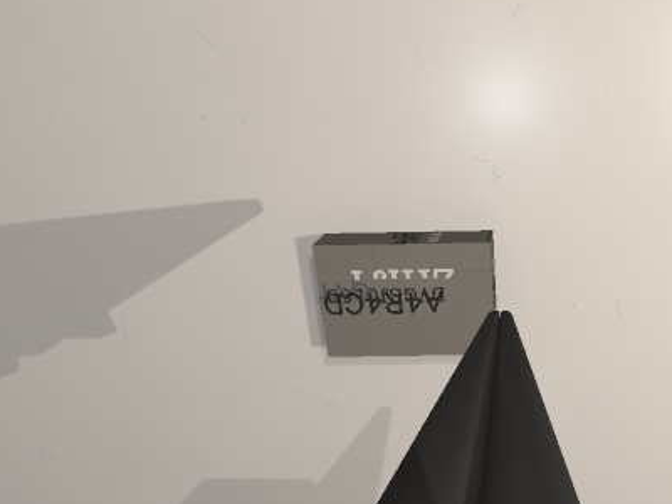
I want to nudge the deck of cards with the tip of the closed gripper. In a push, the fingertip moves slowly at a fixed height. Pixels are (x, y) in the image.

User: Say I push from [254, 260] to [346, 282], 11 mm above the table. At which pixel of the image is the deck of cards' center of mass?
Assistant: [410, 294]

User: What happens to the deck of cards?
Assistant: It slides along with almost no turn.
